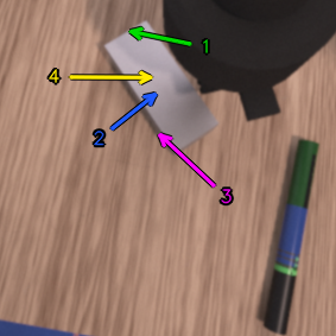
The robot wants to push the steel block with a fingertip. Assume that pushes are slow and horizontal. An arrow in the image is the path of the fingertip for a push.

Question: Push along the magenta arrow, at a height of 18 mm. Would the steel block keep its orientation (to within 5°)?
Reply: No
